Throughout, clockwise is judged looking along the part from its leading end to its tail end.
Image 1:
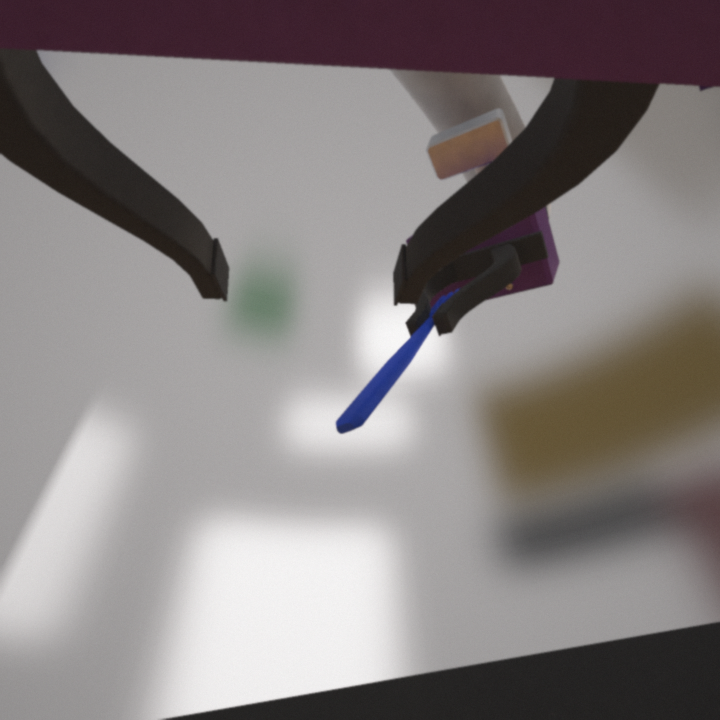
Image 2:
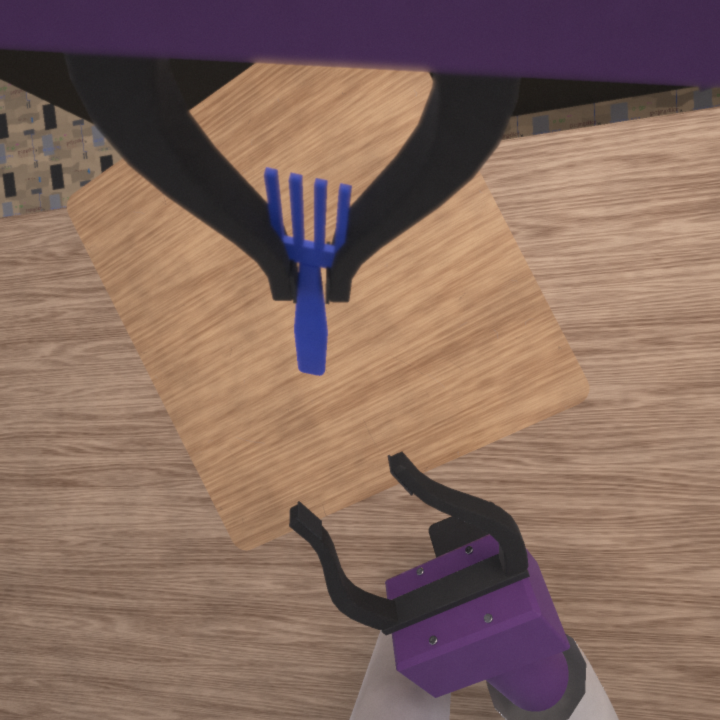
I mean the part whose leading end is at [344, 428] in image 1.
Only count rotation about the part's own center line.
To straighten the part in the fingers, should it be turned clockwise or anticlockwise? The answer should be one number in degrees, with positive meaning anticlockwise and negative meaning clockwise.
-11
